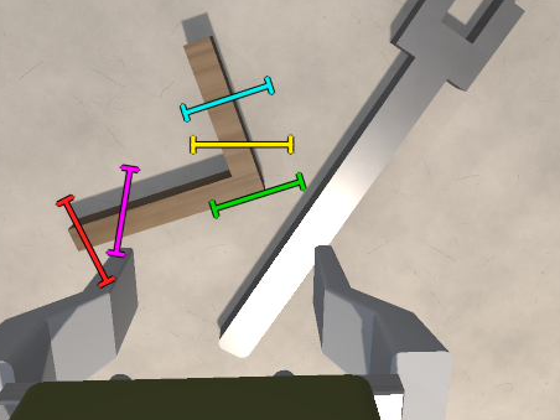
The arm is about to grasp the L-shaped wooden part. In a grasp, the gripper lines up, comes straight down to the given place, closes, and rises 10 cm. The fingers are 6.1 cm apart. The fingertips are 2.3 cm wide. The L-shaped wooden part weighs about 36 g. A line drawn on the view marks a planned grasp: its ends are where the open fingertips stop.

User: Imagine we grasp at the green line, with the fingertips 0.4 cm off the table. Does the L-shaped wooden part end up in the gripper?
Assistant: No.
